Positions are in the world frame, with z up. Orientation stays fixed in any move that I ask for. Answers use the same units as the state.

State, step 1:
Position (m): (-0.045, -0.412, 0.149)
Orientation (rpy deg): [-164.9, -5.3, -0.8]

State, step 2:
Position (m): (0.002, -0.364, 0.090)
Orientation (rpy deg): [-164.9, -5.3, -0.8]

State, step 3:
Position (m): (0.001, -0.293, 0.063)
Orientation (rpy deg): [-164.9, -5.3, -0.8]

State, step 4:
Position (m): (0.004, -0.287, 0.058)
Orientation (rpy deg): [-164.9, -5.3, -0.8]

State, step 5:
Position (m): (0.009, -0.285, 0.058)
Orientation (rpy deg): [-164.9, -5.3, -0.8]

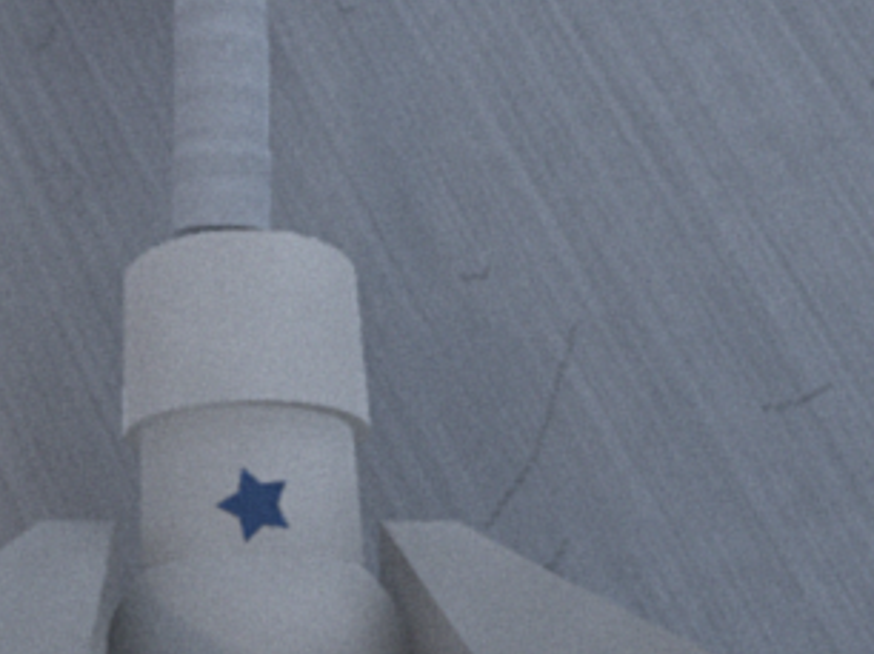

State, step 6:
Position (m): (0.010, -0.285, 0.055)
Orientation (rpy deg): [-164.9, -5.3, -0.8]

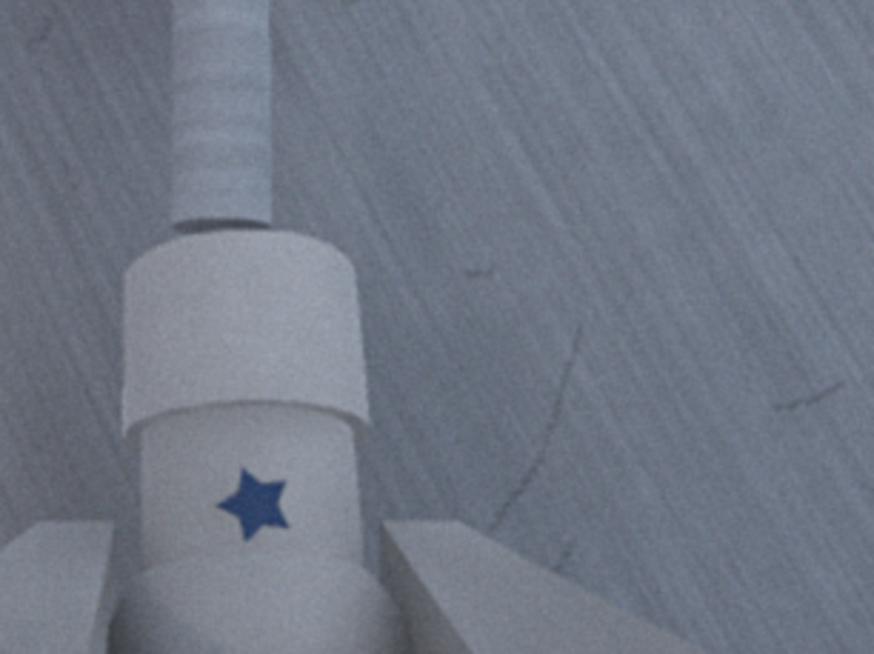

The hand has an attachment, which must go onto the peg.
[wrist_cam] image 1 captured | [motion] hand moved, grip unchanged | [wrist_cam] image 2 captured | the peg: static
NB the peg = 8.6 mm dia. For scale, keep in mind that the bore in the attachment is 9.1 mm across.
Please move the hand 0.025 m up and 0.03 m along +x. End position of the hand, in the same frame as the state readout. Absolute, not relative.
(0.040, -0.285, 0.080)

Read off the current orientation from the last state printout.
[-164.9, -5.3, -0.8]

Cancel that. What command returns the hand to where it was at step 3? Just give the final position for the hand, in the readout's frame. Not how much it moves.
(0.001, -0.293, 0.063)
